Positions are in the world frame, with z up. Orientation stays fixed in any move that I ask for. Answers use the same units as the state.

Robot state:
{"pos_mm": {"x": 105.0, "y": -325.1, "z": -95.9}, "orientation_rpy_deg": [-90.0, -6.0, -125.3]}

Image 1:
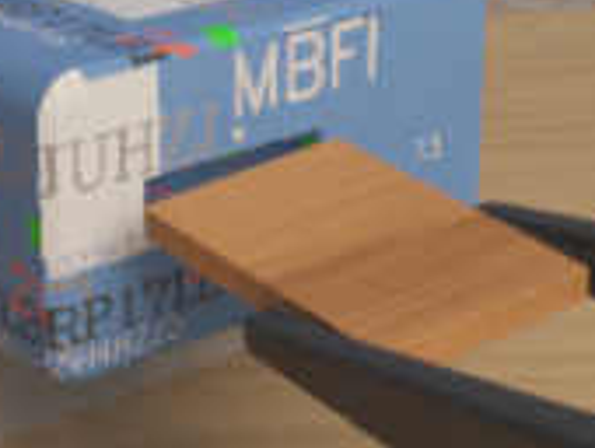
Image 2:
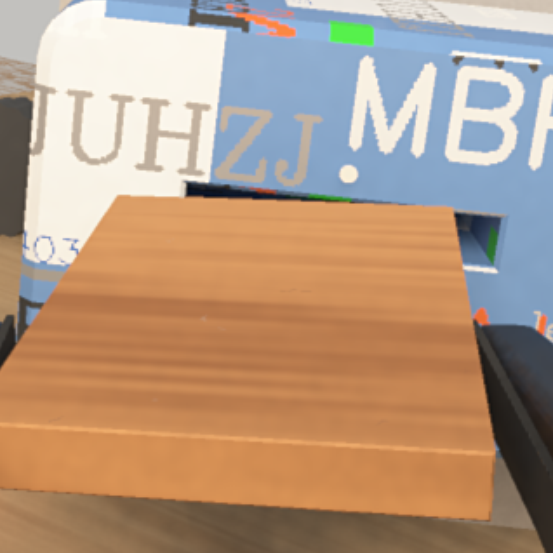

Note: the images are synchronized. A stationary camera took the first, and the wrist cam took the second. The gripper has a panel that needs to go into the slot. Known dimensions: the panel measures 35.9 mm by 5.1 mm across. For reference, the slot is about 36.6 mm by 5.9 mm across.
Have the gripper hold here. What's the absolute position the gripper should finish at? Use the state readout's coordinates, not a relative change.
{"x": 105.0, "y": -325.1, "z": -95.9}
